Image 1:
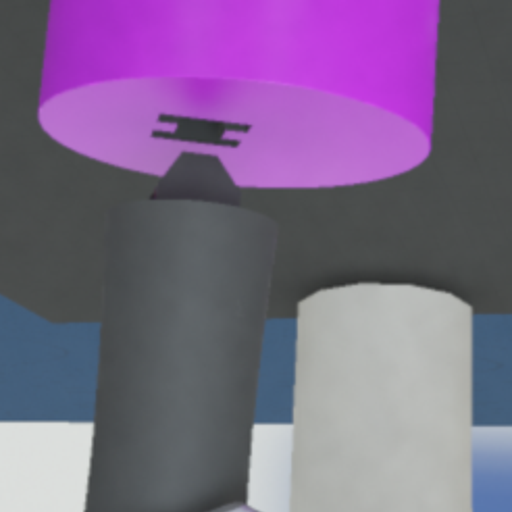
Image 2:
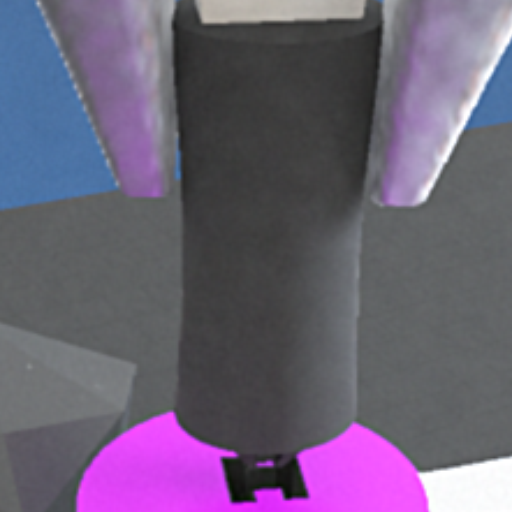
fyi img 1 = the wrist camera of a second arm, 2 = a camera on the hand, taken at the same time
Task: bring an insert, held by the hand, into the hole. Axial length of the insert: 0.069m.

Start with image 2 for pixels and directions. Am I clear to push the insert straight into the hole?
Yes. It's lined up and straight, so push it straight in.
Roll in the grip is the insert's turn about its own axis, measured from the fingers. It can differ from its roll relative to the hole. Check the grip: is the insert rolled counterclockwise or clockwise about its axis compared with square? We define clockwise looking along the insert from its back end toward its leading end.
counterclockwise
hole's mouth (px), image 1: (199,131)
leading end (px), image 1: (197,157)
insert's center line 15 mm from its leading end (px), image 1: (179,352)
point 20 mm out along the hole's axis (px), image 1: (176,392)
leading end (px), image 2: (264,458)
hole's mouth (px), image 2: (264,477)
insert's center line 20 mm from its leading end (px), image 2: (270,251)
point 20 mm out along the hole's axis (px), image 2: (272,274)
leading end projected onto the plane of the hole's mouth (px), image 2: (263,477)
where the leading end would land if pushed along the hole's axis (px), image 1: (199,131)
